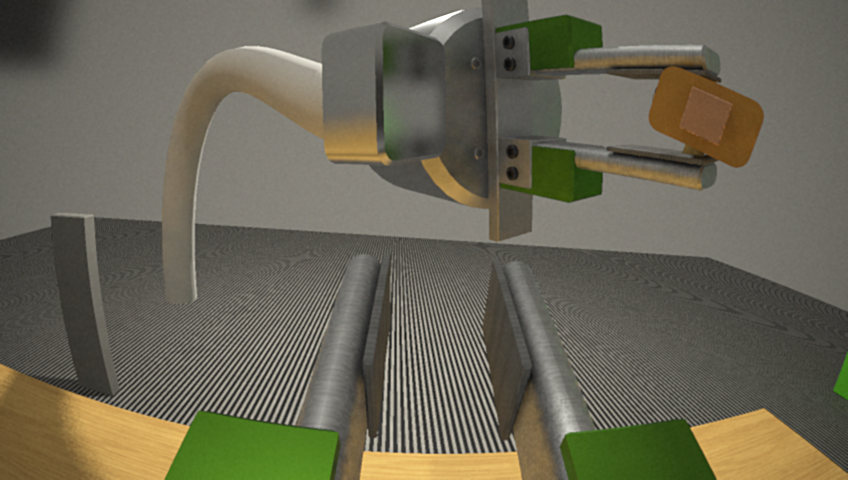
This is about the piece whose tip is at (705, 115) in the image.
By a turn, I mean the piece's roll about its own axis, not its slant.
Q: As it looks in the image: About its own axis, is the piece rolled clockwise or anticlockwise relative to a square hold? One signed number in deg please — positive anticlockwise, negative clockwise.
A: -18
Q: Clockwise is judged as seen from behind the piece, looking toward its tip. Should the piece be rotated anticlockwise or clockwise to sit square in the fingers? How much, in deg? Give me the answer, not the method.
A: 18 degrees clockwise
